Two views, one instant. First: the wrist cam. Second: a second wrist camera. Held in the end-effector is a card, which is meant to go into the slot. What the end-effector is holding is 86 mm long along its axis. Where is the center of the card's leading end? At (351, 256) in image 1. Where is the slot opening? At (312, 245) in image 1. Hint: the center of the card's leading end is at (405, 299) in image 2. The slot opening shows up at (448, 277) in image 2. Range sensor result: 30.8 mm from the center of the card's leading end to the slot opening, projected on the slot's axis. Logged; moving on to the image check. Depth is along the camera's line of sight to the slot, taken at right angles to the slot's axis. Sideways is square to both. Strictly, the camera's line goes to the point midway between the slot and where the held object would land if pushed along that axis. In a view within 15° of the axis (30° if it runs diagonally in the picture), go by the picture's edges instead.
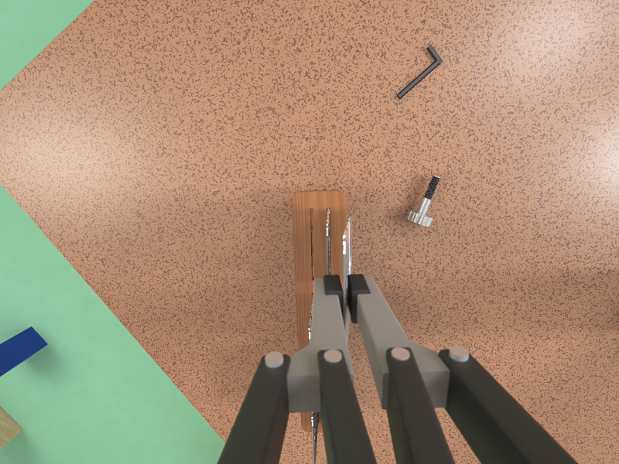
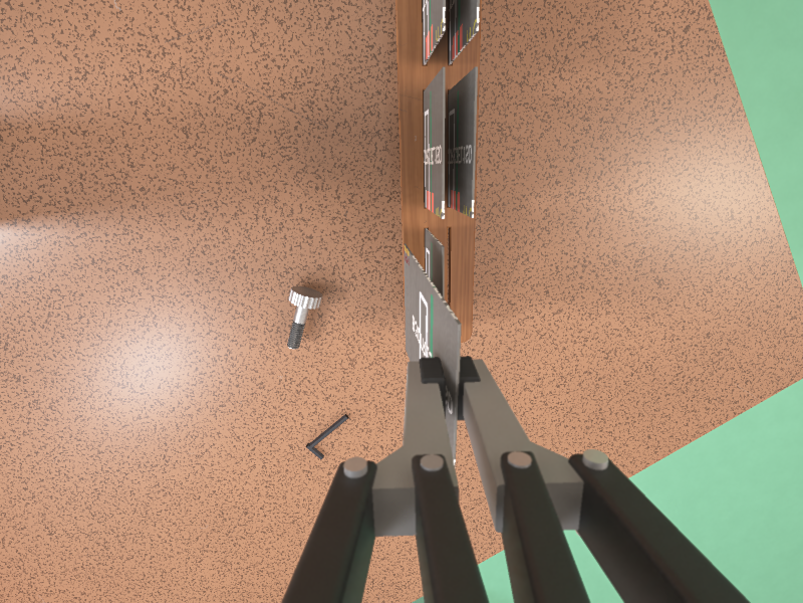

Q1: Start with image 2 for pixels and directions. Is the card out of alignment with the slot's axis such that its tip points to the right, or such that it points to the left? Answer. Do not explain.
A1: left

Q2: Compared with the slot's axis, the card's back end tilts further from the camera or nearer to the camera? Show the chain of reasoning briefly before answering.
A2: Tip at (405, 299)
50 mm back along its center line: (429, 348)
If it were straight, that would be at (417, 339)
The difference has a component of 13.8 px further from the camera
At about 2.48 px/mm, that's 13.8 / 2.48 = 5.6 mm
Its back end leans asin(5.6 / 50) = 6° that way, so its tip points nearer to the camera
=> further

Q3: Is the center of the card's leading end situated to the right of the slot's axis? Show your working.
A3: Tip at (405, 299), slot at (448, 277)
Gap along the axis ≈ 30.8 mm
Pushed straight in, it lands at (400, 282)
Its miss has a component of 44.8 px to the left
Scale that way ≈ 1.83 px/mm
Offset = 44.8 / 1.83 = 24.5 mm
=> no
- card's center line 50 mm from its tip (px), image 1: (348, 278)
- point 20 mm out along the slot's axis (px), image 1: (310, 253)
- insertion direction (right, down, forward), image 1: [0.06, -0.25, 0.97]
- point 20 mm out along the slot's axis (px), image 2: (455, 287)
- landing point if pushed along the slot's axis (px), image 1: (348, 243)

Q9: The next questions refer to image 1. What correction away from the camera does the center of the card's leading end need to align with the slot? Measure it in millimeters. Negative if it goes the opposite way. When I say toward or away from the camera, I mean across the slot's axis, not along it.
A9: 2.3

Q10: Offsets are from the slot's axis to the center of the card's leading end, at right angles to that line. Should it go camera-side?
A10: No.
